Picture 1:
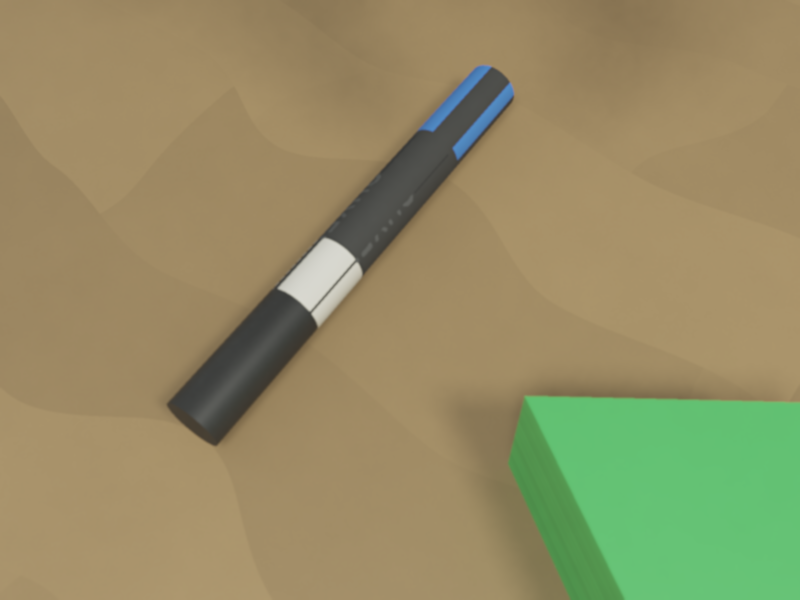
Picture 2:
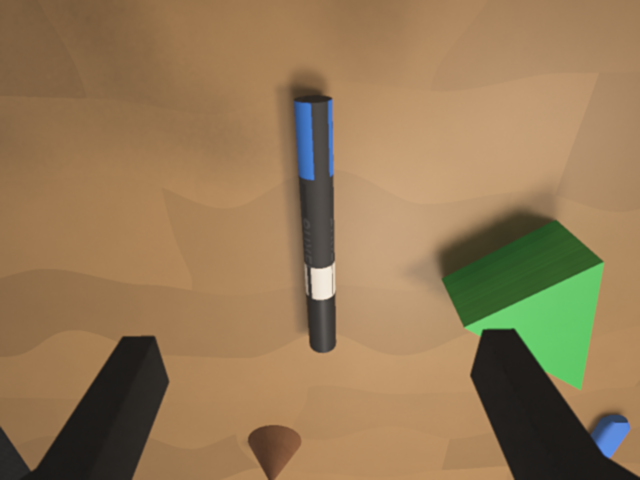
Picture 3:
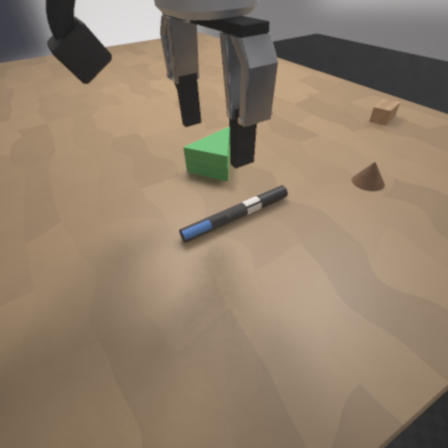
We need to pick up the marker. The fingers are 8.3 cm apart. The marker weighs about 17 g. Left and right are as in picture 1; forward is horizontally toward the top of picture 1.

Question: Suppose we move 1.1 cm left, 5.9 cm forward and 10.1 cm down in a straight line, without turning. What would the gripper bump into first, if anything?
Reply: The marker
